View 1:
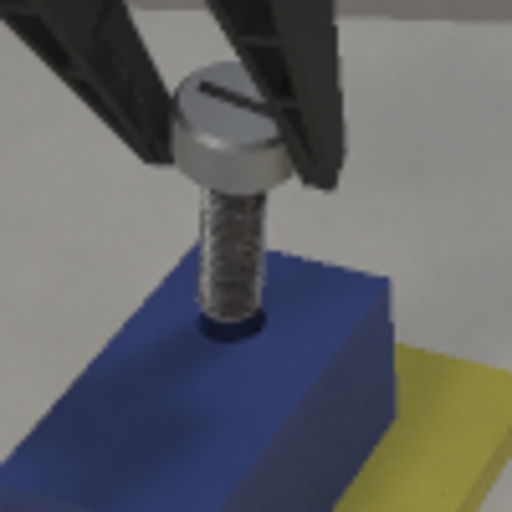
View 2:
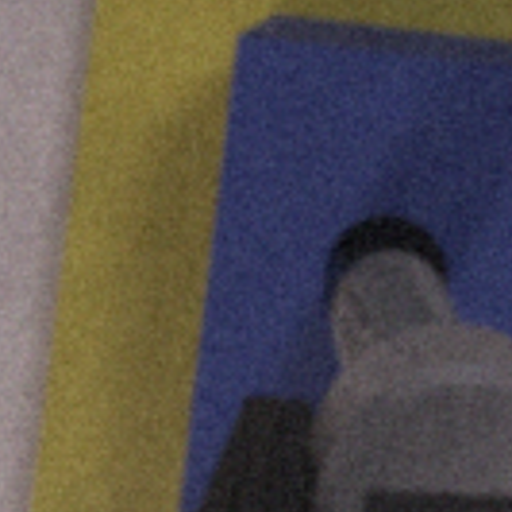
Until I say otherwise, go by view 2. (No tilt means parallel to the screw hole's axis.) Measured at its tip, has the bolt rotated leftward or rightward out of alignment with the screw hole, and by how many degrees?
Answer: Leftward, 10°

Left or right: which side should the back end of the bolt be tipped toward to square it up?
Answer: Left

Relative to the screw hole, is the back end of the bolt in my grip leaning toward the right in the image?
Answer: Yes

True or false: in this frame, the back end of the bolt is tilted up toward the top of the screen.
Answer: False

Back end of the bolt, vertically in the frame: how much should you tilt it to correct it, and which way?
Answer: 7°, up

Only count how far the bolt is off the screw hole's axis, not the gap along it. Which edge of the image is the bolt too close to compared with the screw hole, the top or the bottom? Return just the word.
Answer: bottom
